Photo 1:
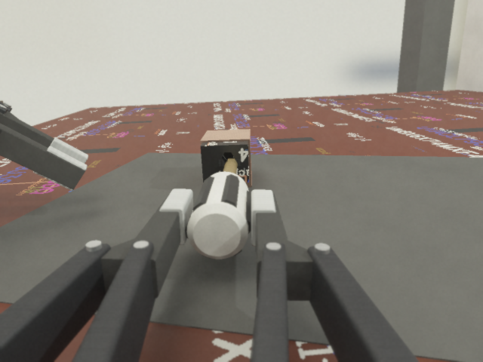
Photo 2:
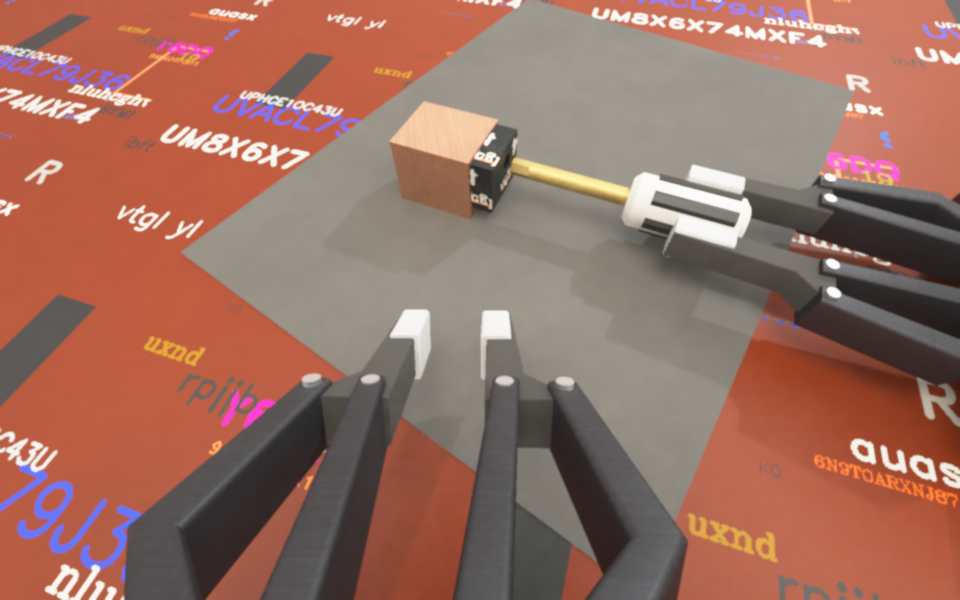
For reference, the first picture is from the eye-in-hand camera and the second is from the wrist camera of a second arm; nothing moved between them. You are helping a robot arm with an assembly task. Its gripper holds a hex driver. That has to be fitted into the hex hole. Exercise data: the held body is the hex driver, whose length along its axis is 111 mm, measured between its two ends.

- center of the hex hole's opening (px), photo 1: (228, 157)
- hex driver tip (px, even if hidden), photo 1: (231, 163)
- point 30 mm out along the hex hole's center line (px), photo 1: (225, 169)
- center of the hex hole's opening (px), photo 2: (506, 161)
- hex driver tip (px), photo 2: (512, 165)
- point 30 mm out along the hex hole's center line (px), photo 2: (563, 177)
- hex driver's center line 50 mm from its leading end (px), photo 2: (608, 192)
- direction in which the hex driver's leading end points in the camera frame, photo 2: [-0.91, -0.33, 0.24]
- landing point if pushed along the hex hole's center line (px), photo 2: (508, 164)
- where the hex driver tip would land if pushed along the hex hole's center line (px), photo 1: (231, 162)

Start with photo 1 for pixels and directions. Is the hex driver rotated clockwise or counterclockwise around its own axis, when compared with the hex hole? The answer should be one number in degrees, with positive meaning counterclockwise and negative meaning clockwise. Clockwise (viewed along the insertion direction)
-2

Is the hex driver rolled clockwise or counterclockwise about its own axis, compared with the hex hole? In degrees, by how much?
clockwise, 2°

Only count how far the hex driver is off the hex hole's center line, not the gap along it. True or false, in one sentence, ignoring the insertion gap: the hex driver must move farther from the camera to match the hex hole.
False, it must not move farther from the camera.

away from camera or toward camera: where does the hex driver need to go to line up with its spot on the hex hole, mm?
toward camera, 3.0 mm
